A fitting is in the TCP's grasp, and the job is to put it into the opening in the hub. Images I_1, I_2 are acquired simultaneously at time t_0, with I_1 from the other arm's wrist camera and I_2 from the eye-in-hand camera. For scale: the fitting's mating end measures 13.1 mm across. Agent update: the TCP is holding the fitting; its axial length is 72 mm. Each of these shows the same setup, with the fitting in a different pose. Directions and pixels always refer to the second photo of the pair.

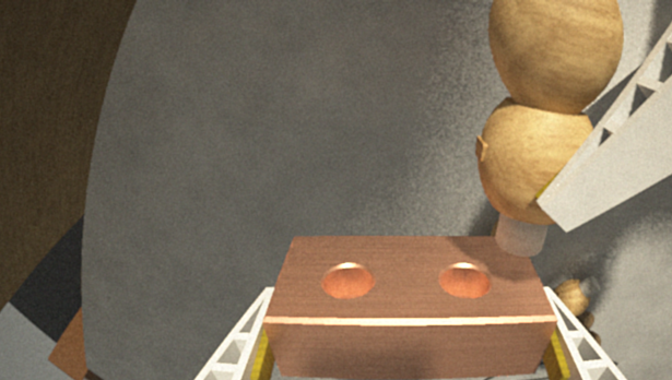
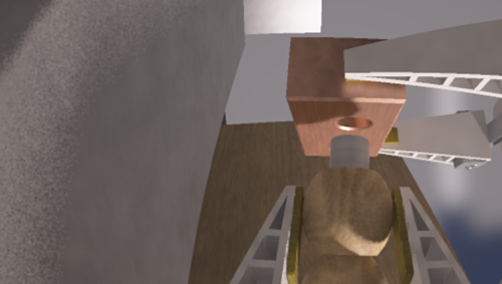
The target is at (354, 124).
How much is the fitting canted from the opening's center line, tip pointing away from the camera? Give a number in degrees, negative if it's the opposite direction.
2
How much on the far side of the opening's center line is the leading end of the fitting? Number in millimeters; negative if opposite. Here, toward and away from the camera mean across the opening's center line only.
-14
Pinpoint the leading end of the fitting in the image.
(349, 140)

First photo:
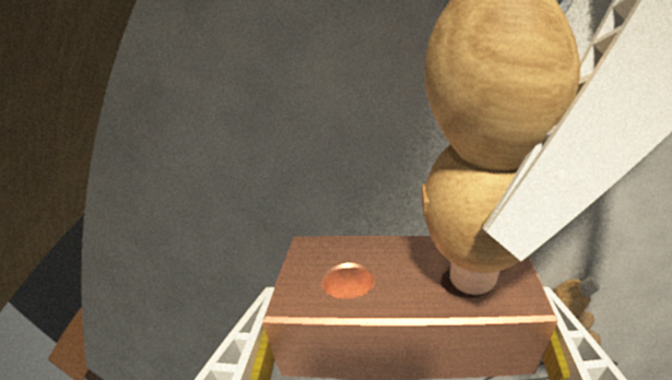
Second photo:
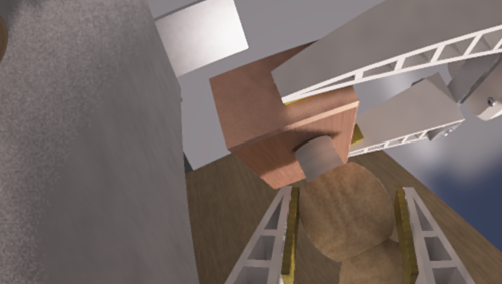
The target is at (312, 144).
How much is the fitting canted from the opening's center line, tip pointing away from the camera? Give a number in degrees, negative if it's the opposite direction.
-1
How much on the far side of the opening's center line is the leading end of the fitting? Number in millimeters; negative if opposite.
-2
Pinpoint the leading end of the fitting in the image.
(312, 145)

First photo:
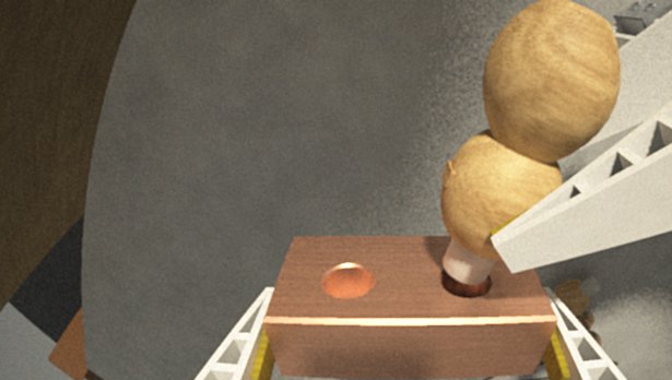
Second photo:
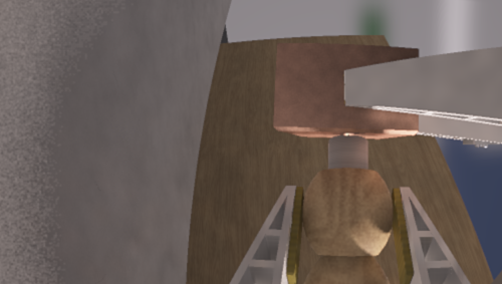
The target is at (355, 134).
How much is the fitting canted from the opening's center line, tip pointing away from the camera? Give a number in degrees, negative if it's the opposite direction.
16
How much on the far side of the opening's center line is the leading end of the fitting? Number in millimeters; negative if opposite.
0
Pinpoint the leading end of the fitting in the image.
(348, 140)

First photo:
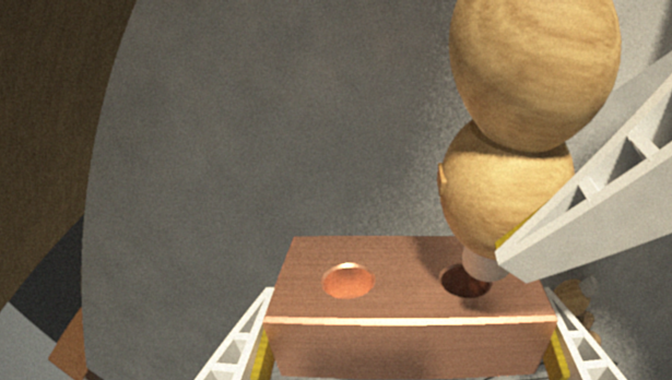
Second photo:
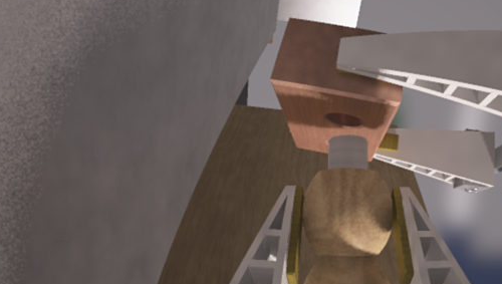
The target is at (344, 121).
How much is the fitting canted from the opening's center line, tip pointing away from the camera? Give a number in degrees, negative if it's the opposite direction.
1
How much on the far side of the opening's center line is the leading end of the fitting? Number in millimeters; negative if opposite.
-4
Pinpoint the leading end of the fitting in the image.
(348, 140)

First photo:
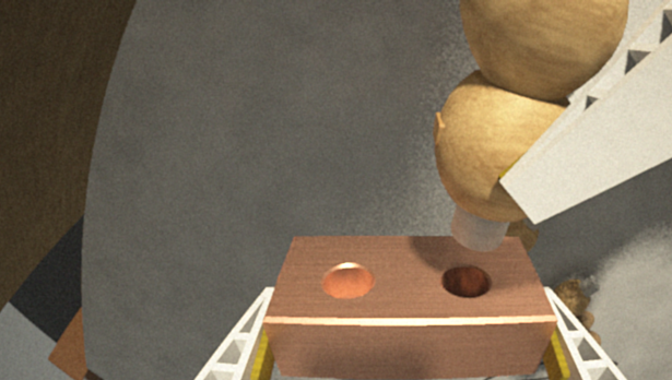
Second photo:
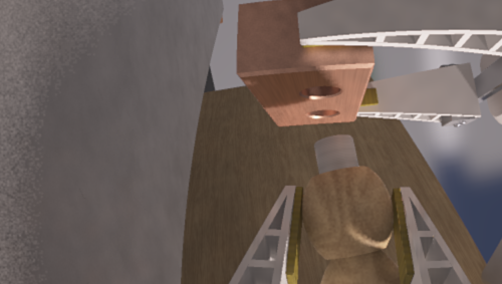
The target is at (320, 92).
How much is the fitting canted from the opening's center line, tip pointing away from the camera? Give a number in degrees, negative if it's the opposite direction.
7
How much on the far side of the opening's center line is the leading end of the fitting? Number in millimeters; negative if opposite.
0
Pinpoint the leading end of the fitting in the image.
(333, 141)
